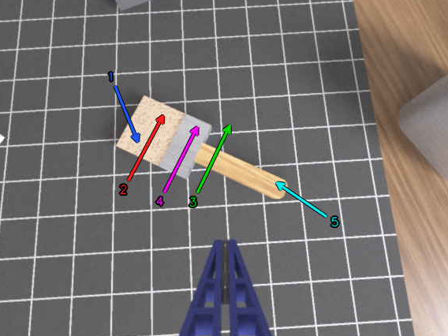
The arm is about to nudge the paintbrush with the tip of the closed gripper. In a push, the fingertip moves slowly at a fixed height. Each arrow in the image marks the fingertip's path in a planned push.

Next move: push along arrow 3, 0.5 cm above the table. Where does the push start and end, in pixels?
From (197, 192) to (229, 126)

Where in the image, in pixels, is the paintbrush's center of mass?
(190, 148)

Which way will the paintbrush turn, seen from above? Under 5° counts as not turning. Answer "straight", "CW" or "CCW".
CCW
